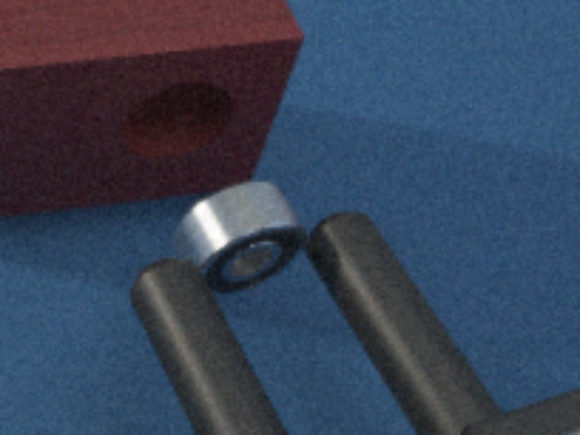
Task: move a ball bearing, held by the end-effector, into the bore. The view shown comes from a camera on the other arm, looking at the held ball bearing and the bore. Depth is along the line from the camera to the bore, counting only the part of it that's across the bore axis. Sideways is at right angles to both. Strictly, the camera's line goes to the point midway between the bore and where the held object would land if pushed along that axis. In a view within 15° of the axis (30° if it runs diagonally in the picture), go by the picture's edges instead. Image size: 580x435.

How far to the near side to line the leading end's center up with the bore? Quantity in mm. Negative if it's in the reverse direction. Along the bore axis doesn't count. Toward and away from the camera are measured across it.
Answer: -0.1
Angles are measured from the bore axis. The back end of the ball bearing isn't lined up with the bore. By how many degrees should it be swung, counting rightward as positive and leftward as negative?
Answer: -7°
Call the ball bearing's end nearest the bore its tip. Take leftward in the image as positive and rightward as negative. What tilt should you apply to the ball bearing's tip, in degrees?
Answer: -7°
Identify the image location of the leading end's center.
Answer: (228, 220)
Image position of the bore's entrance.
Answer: (177, 120)
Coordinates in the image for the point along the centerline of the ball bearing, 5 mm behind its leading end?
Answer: (243, 247)
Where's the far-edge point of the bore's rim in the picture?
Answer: (189, 151)
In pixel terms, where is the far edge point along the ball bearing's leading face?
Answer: (237, 245)
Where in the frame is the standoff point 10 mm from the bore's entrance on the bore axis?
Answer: (196, 170)
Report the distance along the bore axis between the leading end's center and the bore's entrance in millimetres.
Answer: 20.2 mm
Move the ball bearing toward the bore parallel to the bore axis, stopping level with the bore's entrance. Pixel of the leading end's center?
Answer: (186, 117)
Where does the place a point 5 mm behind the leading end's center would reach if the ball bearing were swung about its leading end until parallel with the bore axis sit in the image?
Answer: (239, 248)
